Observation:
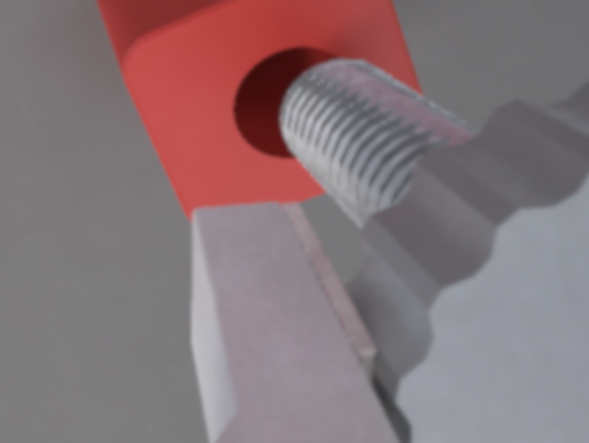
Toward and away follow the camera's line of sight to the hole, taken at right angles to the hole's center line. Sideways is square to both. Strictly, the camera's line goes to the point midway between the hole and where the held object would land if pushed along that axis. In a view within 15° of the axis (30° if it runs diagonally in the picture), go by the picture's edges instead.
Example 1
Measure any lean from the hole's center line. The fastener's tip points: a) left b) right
a
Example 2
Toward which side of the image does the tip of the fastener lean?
Left
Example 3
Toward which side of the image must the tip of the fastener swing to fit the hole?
Right
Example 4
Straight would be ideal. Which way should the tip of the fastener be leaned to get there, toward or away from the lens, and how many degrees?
Toward the lens, 6.8°
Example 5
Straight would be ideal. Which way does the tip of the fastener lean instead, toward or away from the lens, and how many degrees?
Away from the lens, 6.8°
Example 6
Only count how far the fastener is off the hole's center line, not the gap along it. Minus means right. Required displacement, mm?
4 mm
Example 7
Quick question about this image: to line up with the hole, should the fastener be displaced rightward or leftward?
It should be displaced leftward.
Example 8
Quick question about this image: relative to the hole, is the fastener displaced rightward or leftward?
It's displaced rightward.
